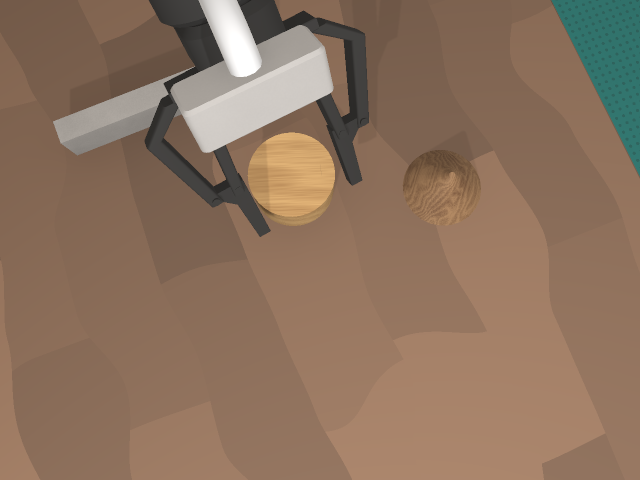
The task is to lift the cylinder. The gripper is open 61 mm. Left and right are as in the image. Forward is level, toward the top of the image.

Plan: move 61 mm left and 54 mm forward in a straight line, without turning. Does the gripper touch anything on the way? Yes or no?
Yes
